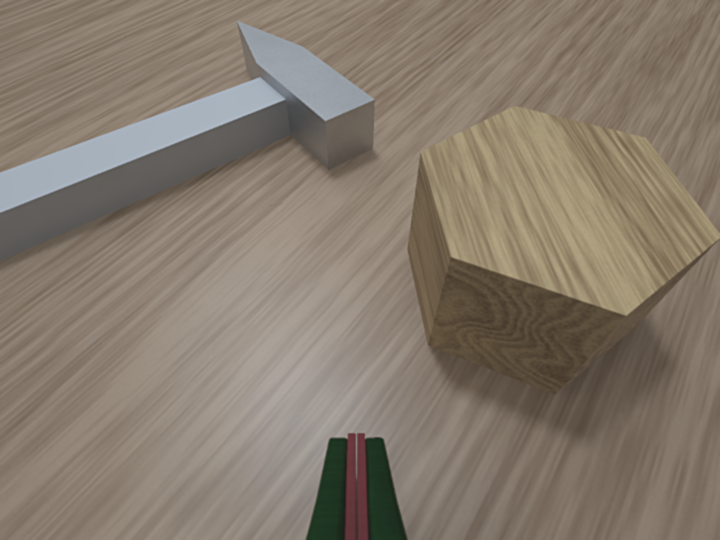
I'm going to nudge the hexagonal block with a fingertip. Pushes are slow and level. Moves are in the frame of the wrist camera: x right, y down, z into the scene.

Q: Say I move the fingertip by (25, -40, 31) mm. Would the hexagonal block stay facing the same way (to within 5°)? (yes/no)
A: no

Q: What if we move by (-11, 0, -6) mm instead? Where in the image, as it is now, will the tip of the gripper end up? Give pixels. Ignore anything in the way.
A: (299, 473)

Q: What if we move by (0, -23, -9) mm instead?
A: (356, 352)
